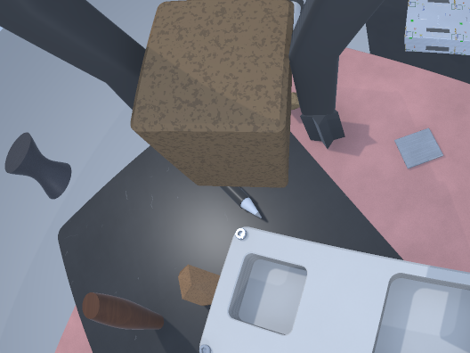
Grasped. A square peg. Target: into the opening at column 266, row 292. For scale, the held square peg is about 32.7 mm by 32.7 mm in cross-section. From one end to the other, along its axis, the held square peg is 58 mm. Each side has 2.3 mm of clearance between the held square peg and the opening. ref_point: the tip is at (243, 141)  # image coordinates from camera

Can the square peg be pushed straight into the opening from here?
No. Swing the square peg's rear end 16.9° left and 13.5° up in the image, pivoting on its tip. Roll it 14.8° clockwise, as seen from its rear end. Move the square peg 18.0 mm left and 39.3 mm down in the image. Then slide it straight in.
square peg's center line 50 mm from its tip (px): (218, 73)
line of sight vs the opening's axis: 22.8°
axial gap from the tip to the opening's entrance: 81.7 mm
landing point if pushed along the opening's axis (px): (302, 221)
